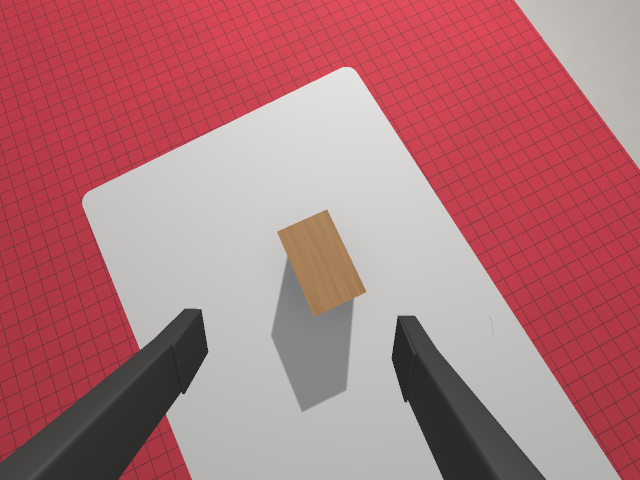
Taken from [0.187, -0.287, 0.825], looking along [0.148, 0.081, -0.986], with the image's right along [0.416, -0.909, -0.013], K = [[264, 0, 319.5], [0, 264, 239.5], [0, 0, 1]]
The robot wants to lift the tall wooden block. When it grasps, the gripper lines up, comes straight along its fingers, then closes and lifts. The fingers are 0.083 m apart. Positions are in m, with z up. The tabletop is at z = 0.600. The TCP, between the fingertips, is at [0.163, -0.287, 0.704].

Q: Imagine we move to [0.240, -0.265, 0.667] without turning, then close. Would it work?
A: No.

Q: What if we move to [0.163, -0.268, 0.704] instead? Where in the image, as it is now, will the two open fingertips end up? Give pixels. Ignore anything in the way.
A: [168, 313] and [354, 319]

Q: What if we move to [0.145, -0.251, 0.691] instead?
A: [134, 331] and [303, 336]

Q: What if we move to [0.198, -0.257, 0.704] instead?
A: [184, 233] and [361, 237]

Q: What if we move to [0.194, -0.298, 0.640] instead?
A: [281, 279] and [401, 283]
